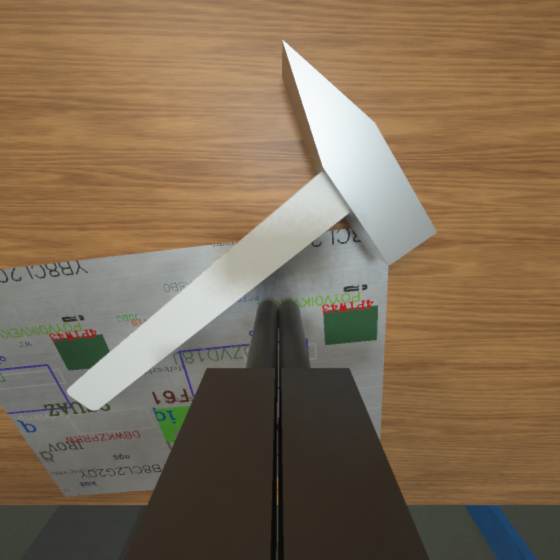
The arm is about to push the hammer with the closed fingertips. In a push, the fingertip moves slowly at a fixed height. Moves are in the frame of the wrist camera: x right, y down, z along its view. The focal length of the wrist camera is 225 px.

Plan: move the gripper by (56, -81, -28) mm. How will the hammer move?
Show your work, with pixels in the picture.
The push goes from (278, 311) to (387, 160).
In the picture, it goes mostly up.
The center of mass is at (335, 199).
The push's line passes right of the center of mass.
Pushing up, right of the center of mass, turns it counterclockwise.
Answer: It slides, and turns counterclockwise by about 20° (seen from above).
